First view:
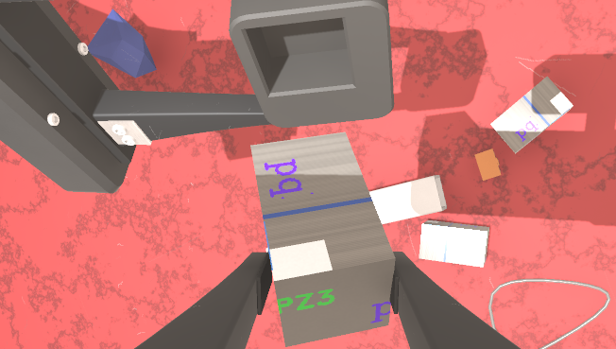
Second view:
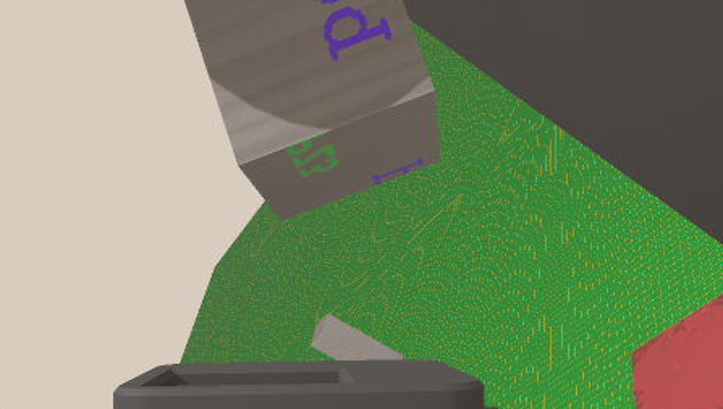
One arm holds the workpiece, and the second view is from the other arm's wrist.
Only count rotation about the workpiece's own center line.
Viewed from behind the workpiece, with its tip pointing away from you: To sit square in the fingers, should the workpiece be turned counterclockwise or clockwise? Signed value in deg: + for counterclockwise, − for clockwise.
-1.9

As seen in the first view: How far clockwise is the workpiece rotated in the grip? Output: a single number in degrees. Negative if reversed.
-1.9

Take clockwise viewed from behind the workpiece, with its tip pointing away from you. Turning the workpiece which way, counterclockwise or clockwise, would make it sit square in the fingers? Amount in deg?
1.9° clockwise

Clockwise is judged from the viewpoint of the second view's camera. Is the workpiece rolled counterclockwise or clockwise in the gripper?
Clockwise
